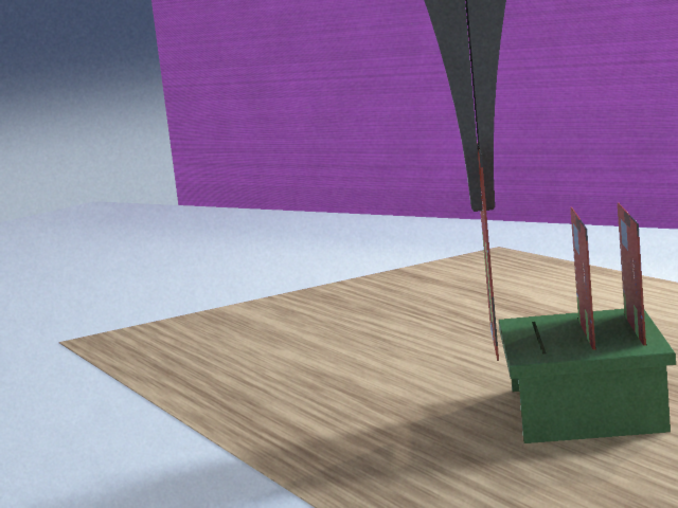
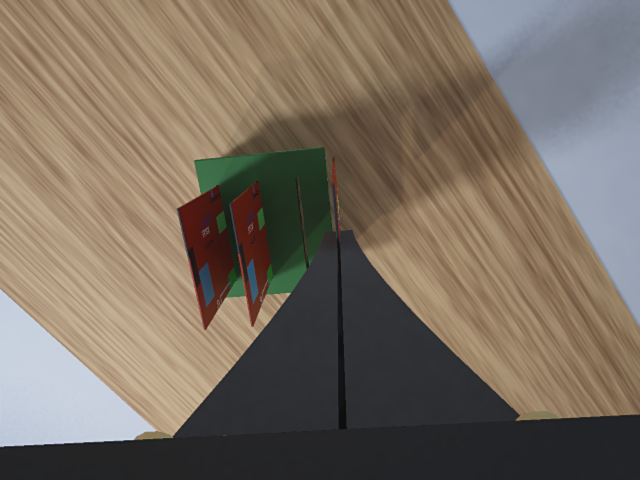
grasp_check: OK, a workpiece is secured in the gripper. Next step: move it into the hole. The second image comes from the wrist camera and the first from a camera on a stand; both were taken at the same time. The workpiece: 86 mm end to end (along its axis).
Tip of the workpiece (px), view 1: [494, 343]
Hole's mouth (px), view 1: [538, 337]
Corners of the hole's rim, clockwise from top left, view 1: [531, 322], [535, 321], [546, 353], [542, 353]
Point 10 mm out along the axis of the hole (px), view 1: [536, 315]
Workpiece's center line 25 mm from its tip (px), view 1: [489, 287]
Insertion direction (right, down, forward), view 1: [0.10, 0.98, 0.19]
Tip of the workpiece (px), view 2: [338, 208]
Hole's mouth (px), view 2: [303, 228]
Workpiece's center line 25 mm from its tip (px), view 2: [338, 221]
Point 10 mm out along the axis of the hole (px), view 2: [301, 234]
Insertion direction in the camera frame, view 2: [0.04, -0.31, 0.95]
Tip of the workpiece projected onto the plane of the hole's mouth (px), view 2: [338, 208]
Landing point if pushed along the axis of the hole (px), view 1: [494, 346]
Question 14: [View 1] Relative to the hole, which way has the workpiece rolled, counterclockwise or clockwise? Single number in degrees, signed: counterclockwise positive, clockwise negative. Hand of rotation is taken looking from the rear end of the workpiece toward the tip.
0
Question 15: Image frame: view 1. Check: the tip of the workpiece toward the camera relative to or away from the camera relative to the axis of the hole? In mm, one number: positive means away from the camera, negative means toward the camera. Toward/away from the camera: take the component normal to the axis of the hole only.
-10.2
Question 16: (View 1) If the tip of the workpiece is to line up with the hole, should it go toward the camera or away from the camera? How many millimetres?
10.2 mm away
